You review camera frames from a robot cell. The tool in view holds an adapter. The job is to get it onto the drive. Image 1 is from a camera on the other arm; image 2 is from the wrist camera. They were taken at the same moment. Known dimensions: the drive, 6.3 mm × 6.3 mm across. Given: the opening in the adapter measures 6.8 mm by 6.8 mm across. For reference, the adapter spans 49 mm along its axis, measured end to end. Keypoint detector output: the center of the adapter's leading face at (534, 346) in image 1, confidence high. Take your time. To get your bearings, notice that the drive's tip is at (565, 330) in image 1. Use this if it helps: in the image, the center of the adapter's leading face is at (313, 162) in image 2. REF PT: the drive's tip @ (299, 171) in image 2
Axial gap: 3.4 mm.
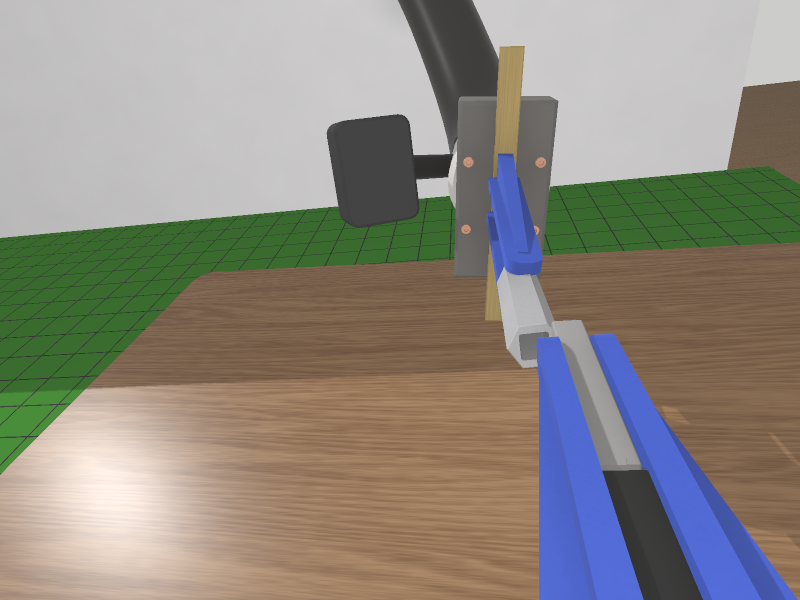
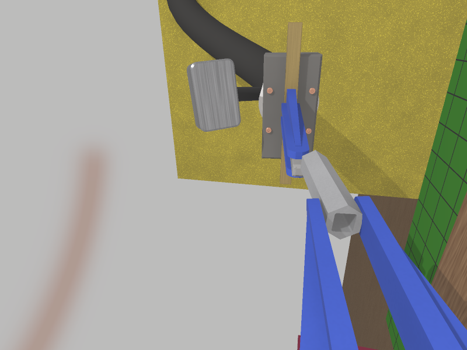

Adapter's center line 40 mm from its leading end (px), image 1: (519, 288)
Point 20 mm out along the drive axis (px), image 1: (552, 292)
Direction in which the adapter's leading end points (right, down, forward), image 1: [-0.11, 0.35, -0.93]
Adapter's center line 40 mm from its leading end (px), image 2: (336, 208)
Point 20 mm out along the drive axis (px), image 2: (302, 191)
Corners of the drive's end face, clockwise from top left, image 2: (294, 166), (305, 167), (304, 176), (293, 176)
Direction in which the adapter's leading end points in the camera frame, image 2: [0.03, -0.42, 0.91]
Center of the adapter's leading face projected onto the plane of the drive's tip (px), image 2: (312, 160)
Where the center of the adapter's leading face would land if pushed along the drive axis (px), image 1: (536, 353)
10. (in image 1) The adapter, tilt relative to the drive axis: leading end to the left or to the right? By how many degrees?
Right, 1.5°
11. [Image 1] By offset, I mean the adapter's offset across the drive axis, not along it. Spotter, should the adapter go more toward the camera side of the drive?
Yes
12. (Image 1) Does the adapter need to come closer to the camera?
Yes.
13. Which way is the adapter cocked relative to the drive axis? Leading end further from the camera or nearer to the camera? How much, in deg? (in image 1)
Nearer, 4.8°
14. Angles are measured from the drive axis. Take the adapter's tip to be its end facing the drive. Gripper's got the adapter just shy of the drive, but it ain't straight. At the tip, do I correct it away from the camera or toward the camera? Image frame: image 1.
Away
